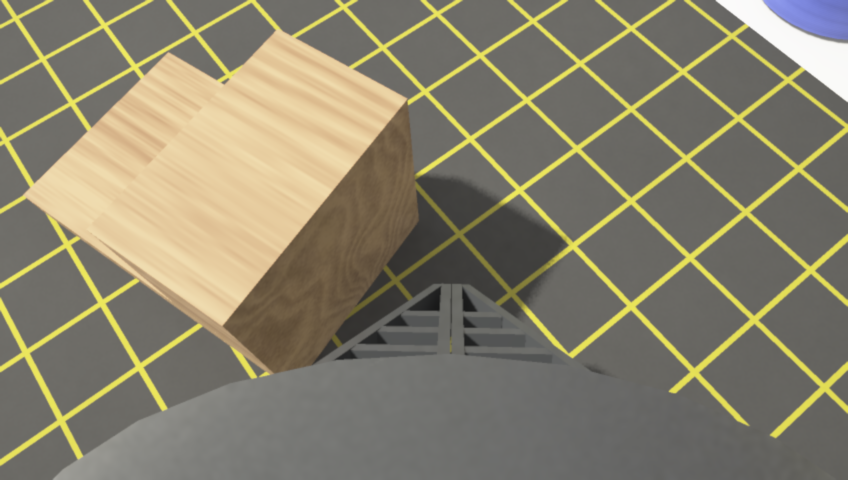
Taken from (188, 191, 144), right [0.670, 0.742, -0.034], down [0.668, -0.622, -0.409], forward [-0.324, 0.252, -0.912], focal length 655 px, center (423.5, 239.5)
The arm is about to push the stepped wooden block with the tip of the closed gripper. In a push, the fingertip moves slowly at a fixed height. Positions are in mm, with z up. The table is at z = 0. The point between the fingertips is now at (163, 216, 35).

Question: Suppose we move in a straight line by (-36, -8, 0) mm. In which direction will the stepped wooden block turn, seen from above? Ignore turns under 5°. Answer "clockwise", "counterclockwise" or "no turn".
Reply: no turn

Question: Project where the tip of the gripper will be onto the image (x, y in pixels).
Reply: (288, 205)

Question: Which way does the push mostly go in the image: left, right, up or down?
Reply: left

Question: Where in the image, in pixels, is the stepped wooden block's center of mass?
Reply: (251, 209)

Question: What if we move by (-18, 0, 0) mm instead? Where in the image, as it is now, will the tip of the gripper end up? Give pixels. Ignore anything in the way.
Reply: (382, 241)

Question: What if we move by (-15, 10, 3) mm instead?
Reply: (434, 211)

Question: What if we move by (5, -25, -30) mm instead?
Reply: (378, 456)
